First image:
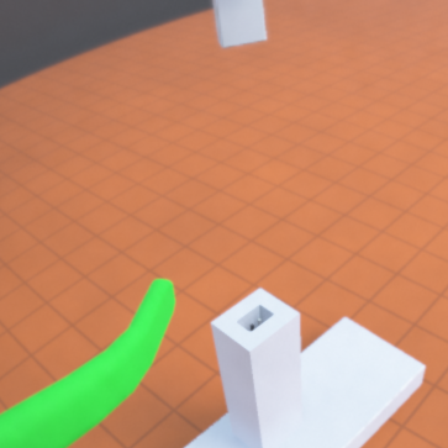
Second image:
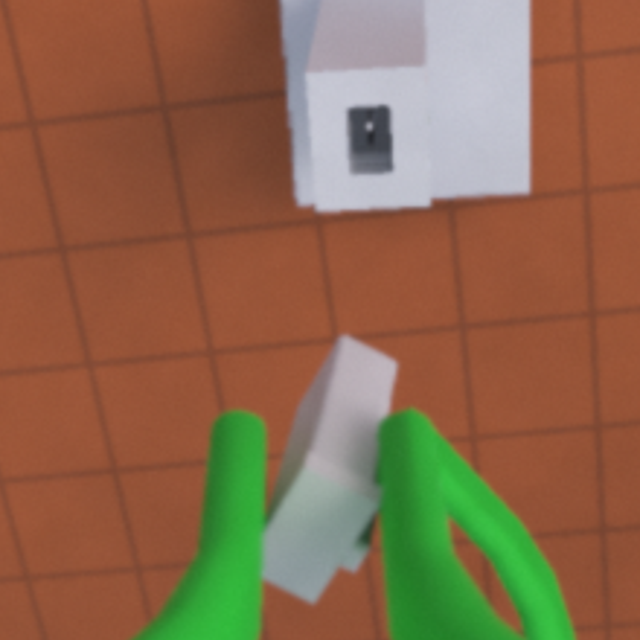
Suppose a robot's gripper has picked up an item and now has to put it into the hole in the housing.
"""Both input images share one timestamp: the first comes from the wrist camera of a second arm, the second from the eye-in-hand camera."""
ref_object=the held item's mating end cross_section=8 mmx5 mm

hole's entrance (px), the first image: [255, 318]
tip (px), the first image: [242, 41]
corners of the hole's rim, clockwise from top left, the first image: [235, 321], [259, 304], [274, 314], [250, 332]
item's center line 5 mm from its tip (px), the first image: [238, 15]
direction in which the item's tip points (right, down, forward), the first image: [0.07, 0.76, 0.65]
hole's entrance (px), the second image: [369, 140]
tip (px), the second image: [346, 385]
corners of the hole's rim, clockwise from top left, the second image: [345, 107], [390, 104], [393, 173], [349, 175]
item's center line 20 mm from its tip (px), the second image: [311, 528]
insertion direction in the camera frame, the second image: [0.06, -0.51, 0.86]
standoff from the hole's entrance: 67 mm
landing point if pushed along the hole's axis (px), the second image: [368, 120]
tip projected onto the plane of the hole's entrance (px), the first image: [262, 312]

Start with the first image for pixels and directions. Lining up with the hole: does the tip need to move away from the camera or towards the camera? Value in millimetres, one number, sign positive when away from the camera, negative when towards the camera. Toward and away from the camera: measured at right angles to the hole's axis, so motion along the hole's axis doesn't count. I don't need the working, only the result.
-2

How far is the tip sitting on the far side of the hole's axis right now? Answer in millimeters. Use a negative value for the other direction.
+2

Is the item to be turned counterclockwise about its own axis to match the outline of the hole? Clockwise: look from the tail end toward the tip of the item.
yes

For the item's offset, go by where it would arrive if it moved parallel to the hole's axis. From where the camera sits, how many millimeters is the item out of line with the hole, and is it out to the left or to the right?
2 mm, to the right

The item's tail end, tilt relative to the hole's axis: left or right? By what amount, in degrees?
left, 4 degrees

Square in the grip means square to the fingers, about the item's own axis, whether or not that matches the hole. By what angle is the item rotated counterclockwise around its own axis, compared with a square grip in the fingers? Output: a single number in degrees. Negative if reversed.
-27

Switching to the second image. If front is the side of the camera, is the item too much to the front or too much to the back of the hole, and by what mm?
Too much to the front, 2 mm.

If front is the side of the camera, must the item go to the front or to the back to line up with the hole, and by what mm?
To the back, 2 mm.

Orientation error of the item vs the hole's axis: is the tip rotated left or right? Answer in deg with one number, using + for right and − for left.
+5

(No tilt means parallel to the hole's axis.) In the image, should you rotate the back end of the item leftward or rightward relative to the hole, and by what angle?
Rightward, 5°
